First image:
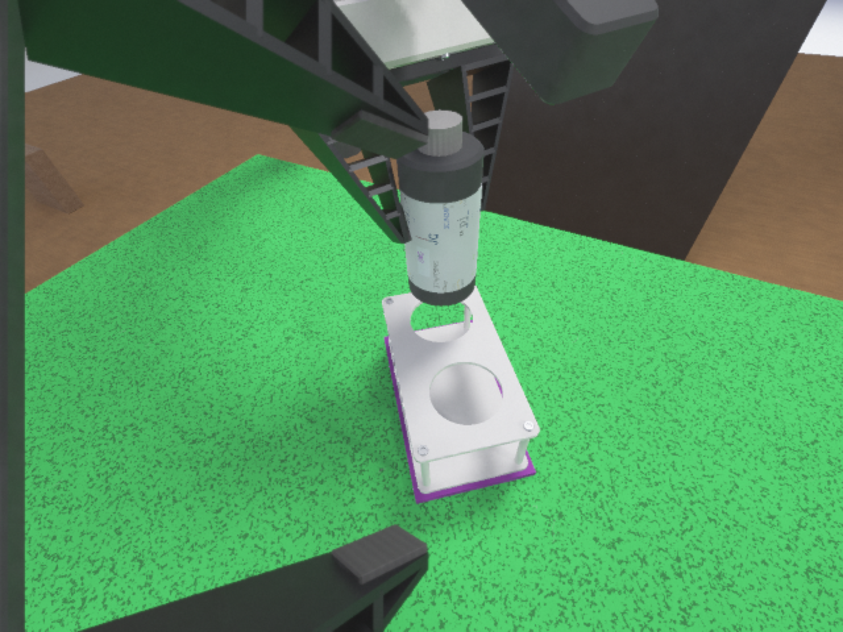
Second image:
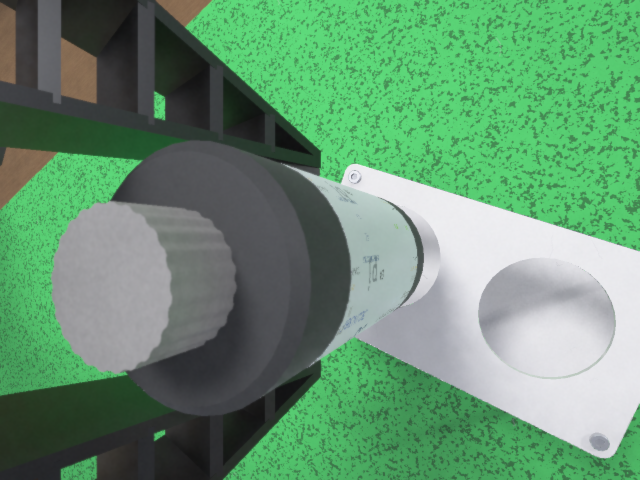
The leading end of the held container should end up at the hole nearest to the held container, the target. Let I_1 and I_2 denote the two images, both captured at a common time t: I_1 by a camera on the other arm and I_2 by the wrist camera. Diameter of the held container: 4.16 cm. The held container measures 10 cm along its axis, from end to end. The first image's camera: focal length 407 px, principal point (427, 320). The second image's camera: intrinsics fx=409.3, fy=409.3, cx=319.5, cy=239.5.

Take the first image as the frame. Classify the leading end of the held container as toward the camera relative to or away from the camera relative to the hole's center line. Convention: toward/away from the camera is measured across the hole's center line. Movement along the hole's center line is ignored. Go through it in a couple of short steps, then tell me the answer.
The first image: leading end at (441, 284), hole at (441, 317)
The second image: leading end at (363, 256), hole at (386, 256)
Let g be the gap along the axis, d the offset away from the first image's camera, and s the offset to the right in the first image
s ≈ 0.8 mm
In the first image it looks 20.6 mm out along the axis: 0.68 g + 0.74 d = 20.6
In the second image it looks -1.1 mm across the axis (down is positive): -0.67 d - 0.74 s = -1.1
Solving: g = 29.5 mm, d = 0.8 mm
Final answer: away
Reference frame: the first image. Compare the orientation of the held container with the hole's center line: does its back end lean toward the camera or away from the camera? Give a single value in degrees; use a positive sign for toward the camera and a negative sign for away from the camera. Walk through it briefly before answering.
Leading end at (441, 284)
50 mm back along its center line: (440, 216)
If it were straight, that would be at (440, 216)
The difference has a component of 0.0 px away from the camera
At about 1.06 px/mm, that's 0.0 / 1.06 = 0.0 mm
Its back end leans asin(0.0 / 50) = 0° that way
Final answer: 0
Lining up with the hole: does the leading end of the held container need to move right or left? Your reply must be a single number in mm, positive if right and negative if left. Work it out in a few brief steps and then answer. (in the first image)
Leading end at (441, 284), hole at (441, 317)
Gap along the axis ≈ 29.7 mm
Pushed straight in, it lands at (442, 317)
Its miss has a component of 1.2 px right
Scale that way ≈ 1.47 px/mm
Offset = 1.2 / 1.47 = 0.8 mm
Final answer: -0.8
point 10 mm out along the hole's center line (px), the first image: (441, 307)
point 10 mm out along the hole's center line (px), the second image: (379, 257)
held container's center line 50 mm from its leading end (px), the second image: (297, 264)
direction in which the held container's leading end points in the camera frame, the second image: [0.41, 0.00, 0.91]
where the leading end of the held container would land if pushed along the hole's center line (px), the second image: (386, 253)
